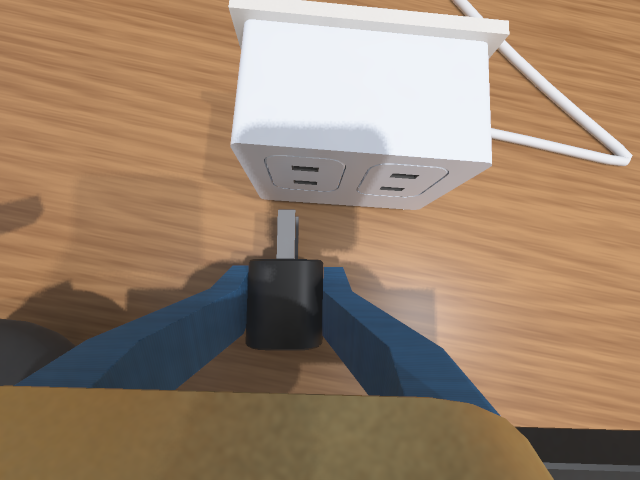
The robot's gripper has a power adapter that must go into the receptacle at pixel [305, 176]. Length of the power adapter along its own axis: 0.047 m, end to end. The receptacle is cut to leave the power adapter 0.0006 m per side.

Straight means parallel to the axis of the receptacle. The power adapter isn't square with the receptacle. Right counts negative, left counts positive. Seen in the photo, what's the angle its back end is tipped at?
-3.1°

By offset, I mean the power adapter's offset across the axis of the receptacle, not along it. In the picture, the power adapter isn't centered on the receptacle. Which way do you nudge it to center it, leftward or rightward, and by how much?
Rightward, 4.8 mm

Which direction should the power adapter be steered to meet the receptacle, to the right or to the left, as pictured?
It should be steered to the right.

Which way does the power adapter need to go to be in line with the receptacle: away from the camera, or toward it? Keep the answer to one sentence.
It needs to go toward the camera.
